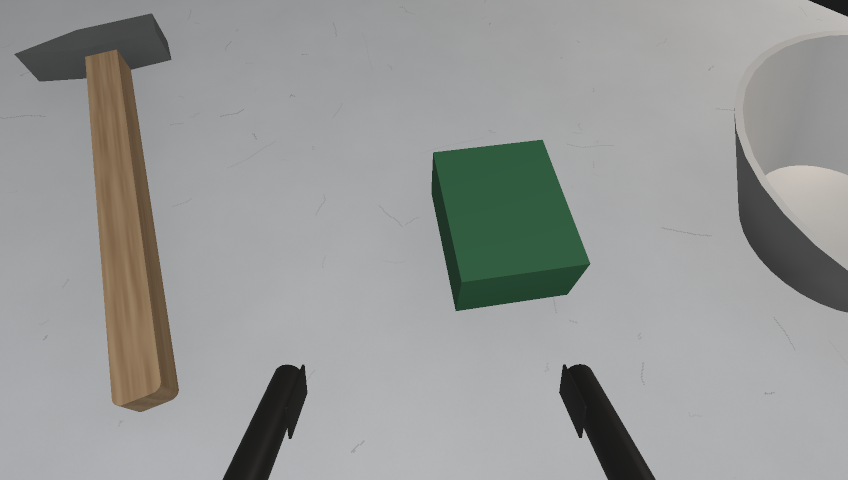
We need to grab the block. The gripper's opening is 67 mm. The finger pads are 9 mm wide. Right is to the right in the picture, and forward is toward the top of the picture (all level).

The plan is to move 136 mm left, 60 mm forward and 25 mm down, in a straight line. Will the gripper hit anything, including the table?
No

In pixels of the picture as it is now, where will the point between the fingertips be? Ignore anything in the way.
[68, 228]
